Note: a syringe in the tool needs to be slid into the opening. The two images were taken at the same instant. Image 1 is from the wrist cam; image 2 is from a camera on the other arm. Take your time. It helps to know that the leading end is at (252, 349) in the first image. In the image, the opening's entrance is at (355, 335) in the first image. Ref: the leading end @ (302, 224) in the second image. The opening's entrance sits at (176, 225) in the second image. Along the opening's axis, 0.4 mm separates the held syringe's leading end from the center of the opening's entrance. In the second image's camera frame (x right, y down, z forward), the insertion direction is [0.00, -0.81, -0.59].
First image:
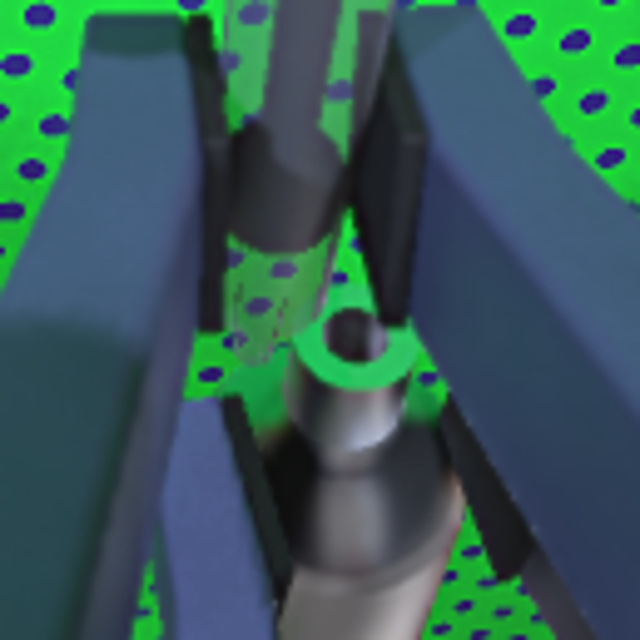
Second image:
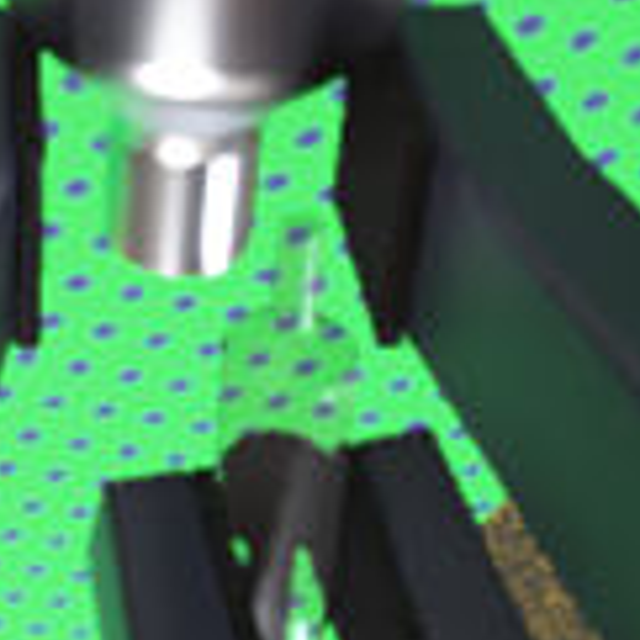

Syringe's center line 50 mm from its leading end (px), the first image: (293, 101)
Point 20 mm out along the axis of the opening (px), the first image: (376, 235)
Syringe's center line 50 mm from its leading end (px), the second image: (268, 583)
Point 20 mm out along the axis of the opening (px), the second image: (164, 369)
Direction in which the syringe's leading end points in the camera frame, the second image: [-0.02, -0.86, -0.51]
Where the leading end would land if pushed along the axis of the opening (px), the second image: (302, 221)
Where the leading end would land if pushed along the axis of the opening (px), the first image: (252, 351)
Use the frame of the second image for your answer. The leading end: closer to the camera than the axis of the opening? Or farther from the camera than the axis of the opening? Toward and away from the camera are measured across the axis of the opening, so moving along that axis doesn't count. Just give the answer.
Farther
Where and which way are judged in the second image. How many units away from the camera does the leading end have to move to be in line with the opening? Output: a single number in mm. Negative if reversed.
-3.1
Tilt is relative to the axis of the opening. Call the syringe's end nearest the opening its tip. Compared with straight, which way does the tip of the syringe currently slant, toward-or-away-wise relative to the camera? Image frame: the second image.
Away from the camera
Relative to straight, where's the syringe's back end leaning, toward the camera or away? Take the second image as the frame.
It's leaning toward the camera.
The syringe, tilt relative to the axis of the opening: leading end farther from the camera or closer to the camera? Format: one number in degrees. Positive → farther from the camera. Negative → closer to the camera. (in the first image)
5
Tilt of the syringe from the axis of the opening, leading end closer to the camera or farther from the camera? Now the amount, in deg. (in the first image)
Farther, 5 deg
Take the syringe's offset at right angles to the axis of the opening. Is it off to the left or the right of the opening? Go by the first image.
left
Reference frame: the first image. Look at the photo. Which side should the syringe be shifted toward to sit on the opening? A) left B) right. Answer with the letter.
B
